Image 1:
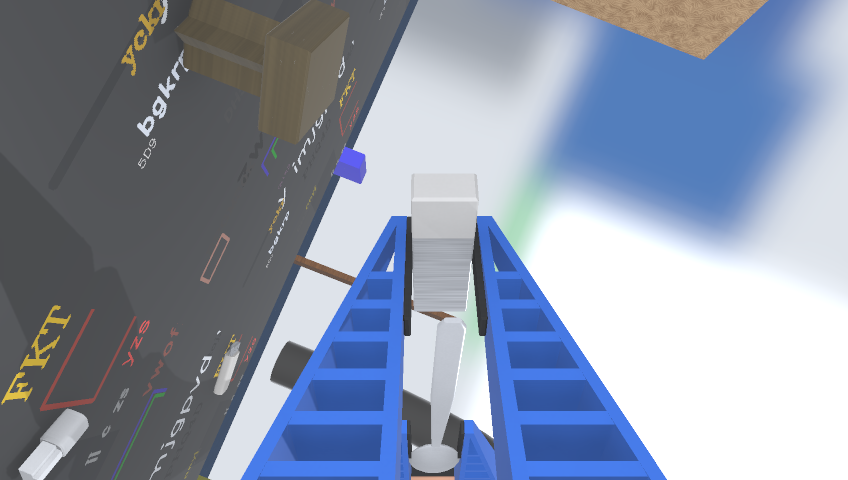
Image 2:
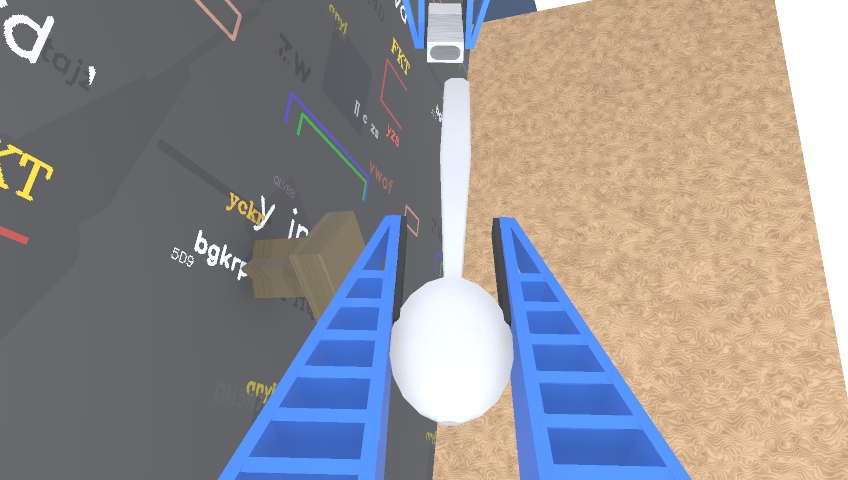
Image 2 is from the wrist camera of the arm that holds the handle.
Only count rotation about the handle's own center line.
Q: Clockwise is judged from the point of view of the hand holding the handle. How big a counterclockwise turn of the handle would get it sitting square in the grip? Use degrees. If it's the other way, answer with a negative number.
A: 0.0

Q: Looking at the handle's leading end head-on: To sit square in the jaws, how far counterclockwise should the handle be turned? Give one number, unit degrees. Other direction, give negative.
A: 0.0

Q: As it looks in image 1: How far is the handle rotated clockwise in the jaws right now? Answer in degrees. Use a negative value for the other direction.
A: 0.0
